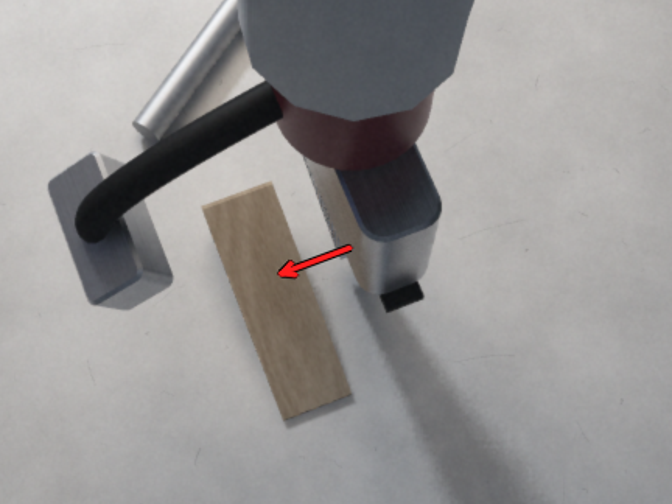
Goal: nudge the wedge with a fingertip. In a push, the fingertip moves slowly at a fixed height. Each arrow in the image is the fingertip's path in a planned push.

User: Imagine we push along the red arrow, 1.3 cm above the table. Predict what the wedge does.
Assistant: It slides along with almost no turn.
